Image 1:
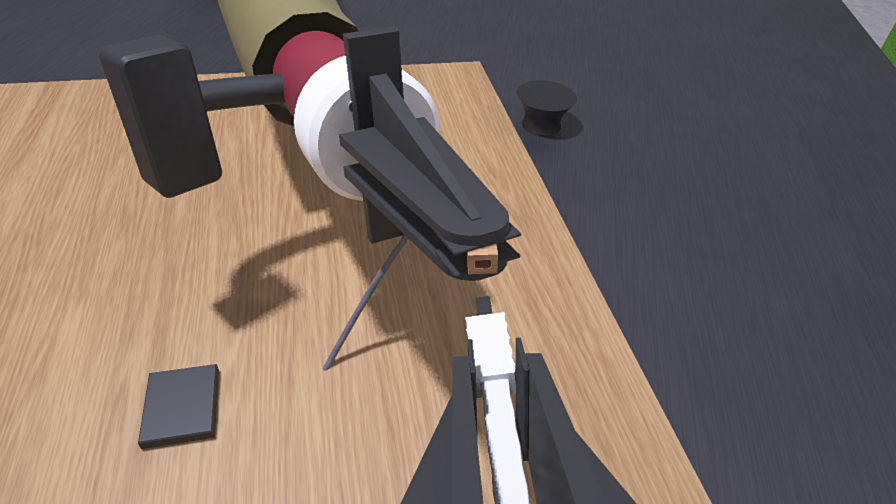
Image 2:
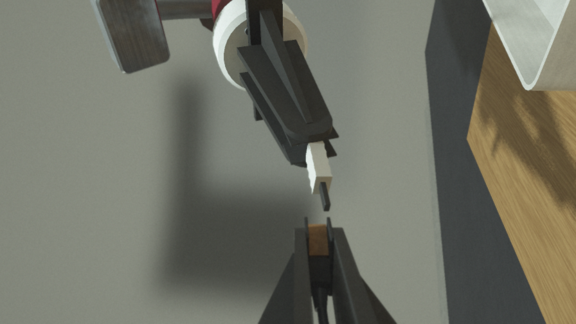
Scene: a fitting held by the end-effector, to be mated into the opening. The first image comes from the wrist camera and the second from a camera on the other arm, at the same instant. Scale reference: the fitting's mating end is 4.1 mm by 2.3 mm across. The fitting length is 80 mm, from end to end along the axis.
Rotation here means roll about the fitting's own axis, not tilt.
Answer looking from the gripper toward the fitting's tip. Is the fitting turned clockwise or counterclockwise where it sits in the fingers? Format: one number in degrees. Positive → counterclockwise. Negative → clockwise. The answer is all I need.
6
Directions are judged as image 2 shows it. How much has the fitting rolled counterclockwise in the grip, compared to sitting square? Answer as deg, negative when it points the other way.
-6
